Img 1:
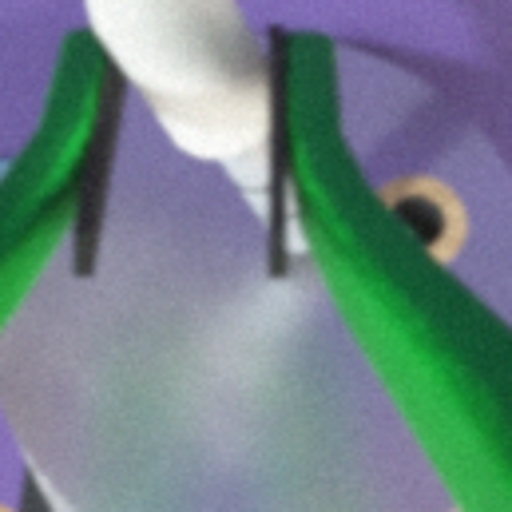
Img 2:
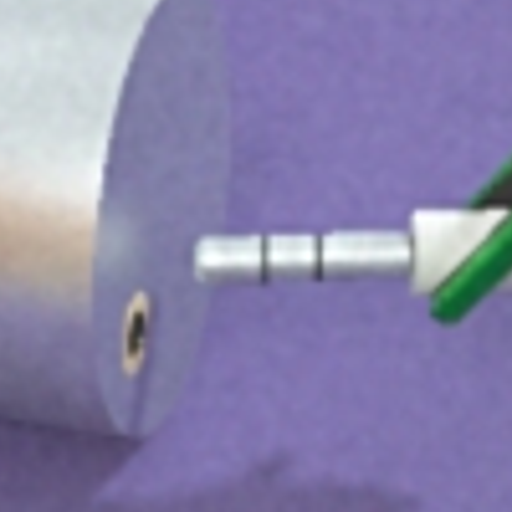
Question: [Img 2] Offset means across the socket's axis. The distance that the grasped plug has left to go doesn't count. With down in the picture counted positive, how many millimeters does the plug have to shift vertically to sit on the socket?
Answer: 10.8 mm
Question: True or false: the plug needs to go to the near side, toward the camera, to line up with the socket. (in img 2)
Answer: True
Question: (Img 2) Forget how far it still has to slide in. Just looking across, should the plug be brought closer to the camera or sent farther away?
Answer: closer
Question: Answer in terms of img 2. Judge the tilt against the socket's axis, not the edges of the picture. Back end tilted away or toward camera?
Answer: away
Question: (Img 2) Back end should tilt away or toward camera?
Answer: toward
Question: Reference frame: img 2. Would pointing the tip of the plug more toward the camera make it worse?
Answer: Yes
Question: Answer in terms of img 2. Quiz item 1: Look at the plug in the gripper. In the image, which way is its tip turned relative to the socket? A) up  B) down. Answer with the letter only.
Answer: B
